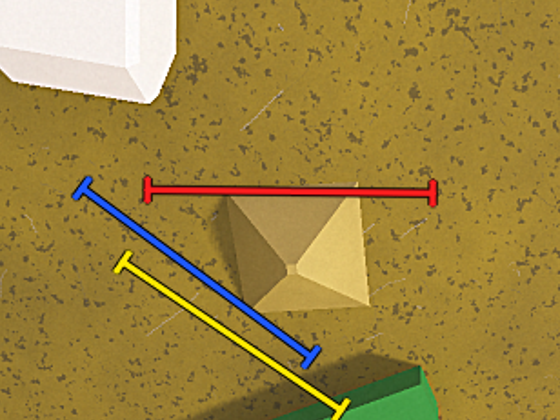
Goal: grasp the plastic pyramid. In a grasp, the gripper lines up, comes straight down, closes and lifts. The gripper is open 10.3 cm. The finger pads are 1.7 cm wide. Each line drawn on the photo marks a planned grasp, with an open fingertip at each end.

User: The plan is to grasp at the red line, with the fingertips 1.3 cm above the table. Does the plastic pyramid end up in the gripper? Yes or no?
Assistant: No
